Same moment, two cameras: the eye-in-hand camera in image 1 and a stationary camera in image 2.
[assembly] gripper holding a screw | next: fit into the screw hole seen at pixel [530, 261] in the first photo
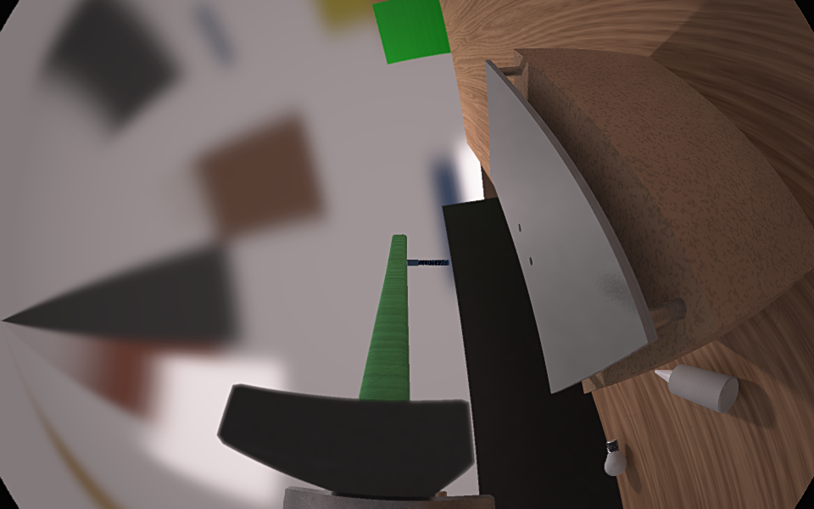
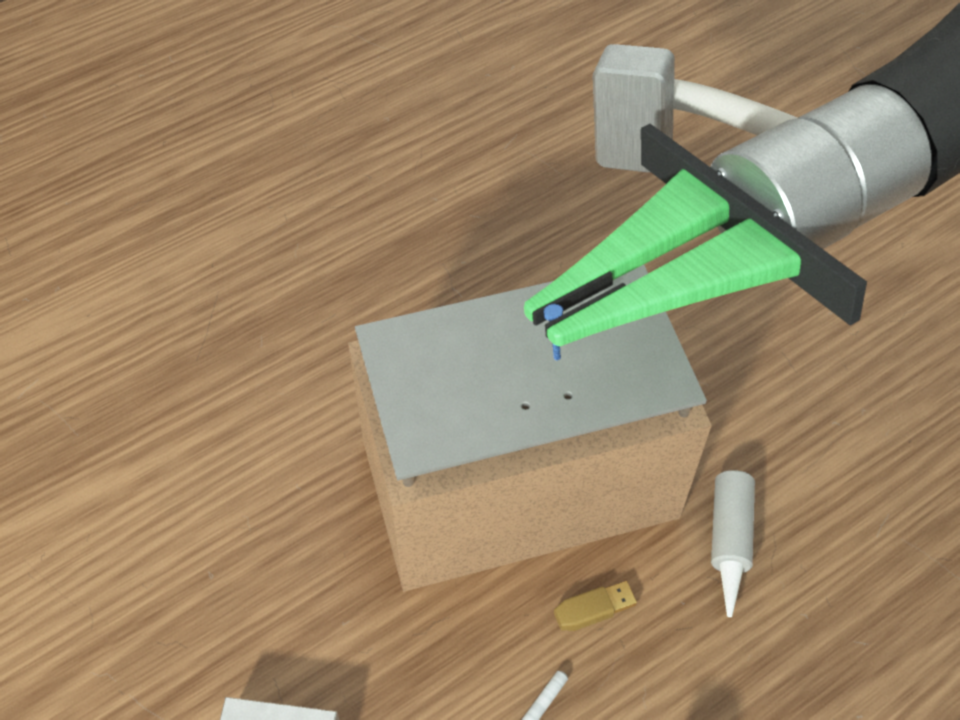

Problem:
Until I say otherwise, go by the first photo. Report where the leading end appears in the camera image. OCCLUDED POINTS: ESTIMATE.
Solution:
[448, 262]
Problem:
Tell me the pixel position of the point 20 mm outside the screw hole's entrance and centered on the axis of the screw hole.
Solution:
[488, 268]
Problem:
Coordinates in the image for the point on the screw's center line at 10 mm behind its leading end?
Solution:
[427, 262]
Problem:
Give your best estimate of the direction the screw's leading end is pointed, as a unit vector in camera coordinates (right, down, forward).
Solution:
[1.00, 0.00, -0.02]
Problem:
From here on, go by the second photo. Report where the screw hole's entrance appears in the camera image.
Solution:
[568, 395]
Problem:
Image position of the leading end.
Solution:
[557, 357]
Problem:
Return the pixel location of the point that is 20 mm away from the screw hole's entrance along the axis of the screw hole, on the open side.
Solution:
[571, 370]
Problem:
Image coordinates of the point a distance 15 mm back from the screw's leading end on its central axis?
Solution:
[555, 331]
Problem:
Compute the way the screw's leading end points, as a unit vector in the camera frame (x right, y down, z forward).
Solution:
[0.11, 0.68, 0.72]
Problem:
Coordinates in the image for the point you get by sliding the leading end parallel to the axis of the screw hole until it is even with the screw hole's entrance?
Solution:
[552, 405]
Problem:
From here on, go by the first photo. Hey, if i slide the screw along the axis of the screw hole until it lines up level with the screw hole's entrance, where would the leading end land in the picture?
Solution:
[525, 250]
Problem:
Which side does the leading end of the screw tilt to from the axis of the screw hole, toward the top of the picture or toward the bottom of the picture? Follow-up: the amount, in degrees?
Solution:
9° down
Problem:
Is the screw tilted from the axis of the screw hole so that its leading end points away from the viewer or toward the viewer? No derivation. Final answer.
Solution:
Away
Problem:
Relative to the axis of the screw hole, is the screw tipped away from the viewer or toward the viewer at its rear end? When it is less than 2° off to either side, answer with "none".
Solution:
Toward
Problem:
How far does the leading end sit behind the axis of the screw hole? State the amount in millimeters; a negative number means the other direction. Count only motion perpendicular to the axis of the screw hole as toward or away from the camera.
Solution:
6.6
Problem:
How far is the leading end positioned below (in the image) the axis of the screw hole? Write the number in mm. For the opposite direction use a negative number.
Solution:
-5.6
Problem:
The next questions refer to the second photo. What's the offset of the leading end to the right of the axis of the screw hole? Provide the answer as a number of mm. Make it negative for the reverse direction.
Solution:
-6.3
